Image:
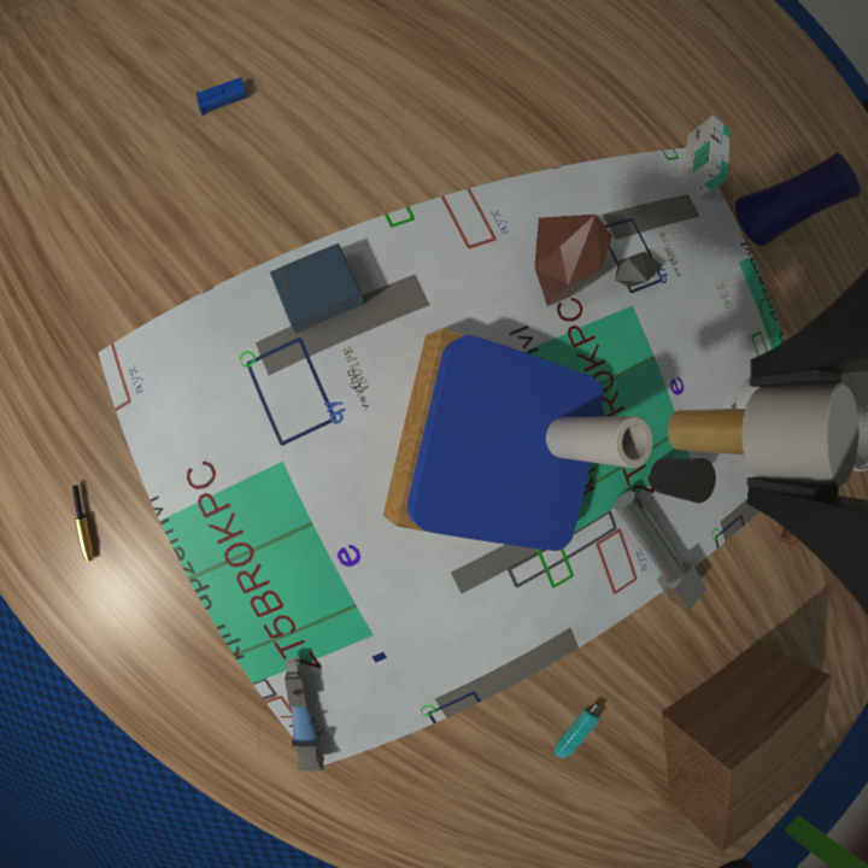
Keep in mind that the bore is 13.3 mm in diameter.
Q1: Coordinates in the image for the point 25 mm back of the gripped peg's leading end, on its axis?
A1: (741, 431)

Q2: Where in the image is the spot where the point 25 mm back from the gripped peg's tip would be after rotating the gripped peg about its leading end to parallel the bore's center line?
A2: (741, 431)

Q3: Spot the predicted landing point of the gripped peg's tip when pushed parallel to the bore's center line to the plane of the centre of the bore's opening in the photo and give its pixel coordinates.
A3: (630, 428)

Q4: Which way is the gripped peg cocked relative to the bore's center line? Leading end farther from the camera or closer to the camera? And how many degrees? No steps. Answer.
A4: 0°

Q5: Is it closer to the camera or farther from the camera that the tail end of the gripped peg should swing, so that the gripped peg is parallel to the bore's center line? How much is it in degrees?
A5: 0°

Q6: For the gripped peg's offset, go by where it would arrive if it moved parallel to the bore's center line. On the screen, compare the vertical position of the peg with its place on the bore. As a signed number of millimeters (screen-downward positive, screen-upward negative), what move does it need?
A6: +5.1 mm

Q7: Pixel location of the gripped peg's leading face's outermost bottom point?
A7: (679, 449)

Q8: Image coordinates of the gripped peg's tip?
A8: (680, 429)

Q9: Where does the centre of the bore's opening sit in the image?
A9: (635, 442)

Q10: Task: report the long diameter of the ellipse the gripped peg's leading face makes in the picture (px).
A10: 40

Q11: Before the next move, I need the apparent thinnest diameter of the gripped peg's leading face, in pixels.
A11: 25

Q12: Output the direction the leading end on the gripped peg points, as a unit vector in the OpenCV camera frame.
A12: [-0.28, -0.02, 0.96]

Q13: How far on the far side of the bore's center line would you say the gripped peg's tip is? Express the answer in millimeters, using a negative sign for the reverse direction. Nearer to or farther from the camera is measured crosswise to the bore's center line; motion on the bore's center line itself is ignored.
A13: -2.6
